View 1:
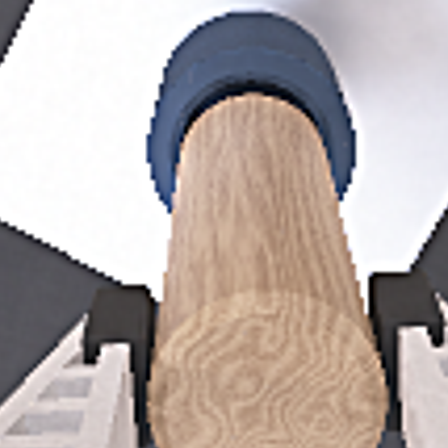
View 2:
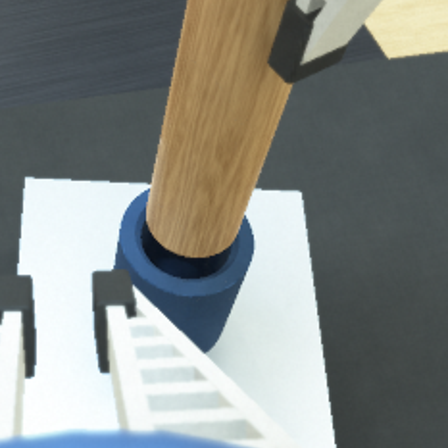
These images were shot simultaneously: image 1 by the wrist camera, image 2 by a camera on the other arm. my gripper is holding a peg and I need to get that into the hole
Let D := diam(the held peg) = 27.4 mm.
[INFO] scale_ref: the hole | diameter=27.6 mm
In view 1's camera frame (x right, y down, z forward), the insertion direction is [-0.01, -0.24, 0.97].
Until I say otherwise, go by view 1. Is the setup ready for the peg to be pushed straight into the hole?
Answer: Yes. It's lined up and straight, so slide it straight in.
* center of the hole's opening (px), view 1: (251, 152)
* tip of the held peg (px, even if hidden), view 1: (252, 163)
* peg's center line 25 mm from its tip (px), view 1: (255, 201)
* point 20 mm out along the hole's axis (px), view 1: (253, 180)
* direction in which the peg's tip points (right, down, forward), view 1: [-0.01, -0.24, 0.97]
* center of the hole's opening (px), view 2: (187, 235)
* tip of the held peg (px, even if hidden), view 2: (191, 220)
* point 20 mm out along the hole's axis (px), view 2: (197, 199)
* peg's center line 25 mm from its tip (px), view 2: (205, 171)
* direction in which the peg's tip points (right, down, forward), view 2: [-0.02, 0.57, 0.82]
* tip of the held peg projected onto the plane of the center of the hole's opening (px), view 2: (187, 236)
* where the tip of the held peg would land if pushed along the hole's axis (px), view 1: (252, 152)
